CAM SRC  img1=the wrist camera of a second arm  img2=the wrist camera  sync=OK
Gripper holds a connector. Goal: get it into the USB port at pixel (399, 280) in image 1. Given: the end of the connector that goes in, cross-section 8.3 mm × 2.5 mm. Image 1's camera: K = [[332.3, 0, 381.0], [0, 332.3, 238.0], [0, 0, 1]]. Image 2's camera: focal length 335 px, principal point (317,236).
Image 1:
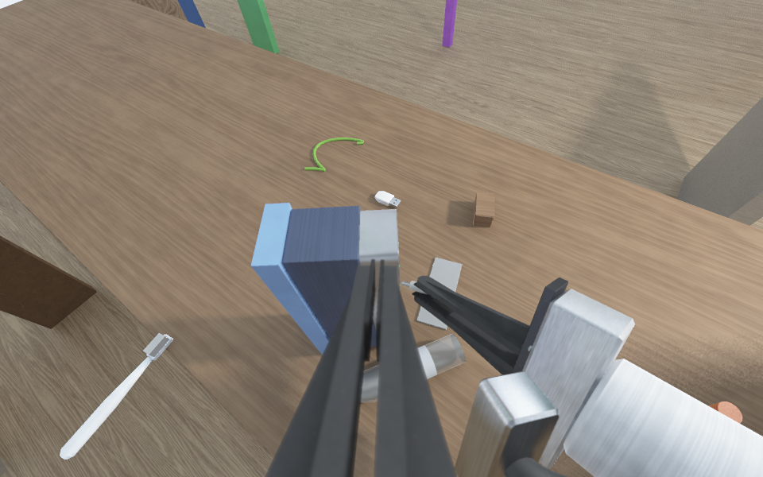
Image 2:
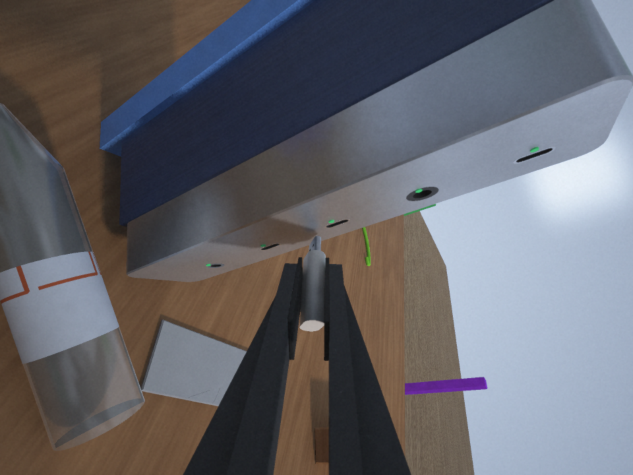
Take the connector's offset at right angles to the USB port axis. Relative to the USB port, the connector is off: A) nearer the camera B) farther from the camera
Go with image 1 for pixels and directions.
B
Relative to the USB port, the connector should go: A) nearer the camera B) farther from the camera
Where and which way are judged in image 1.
A
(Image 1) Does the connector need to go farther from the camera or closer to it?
Closer to the camera, by 13 mm.
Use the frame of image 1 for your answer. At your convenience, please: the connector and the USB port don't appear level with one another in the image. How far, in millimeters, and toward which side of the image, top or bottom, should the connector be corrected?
Toward the top, 2 mm
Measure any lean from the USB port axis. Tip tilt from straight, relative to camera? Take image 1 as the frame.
10° away from the camera.
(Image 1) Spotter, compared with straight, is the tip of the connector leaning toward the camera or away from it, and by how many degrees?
Away from the camera, 10°
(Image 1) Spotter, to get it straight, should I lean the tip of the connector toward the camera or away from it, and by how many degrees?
Toward the camera, 10°
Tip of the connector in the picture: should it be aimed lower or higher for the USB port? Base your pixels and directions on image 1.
lower
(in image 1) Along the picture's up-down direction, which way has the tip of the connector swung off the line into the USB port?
Upward
